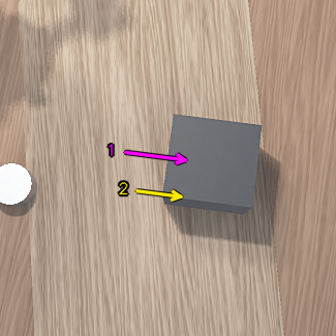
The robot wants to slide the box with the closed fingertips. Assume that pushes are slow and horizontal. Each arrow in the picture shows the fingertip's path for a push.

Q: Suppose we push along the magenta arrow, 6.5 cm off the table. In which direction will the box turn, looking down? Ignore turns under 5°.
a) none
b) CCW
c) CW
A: a
